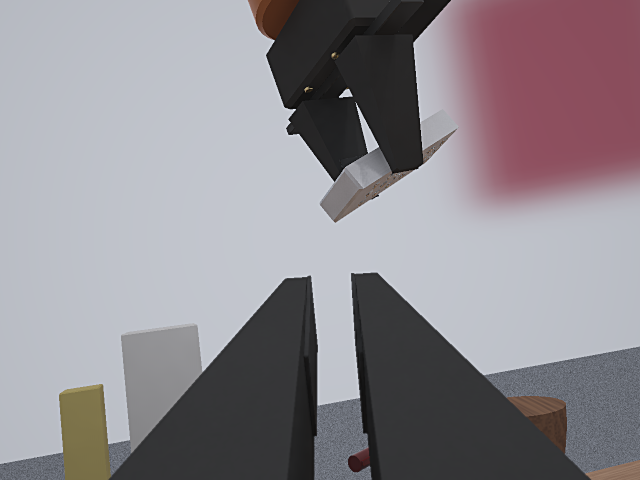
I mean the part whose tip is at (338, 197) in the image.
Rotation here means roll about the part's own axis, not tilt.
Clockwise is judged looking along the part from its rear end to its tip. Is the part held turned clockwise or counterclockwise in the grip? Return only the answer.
clockwise
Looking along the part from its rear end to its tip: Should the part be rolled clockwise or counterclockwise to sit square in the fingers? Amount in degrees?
counterclockwise, 9 degrees
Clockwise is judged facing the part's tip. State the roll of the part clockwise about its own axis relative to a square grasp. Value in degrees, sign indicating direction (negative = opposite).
-9
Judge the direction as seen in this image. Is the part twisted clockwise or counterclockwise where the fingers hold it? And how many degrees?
counterclockwise, 9 degrees
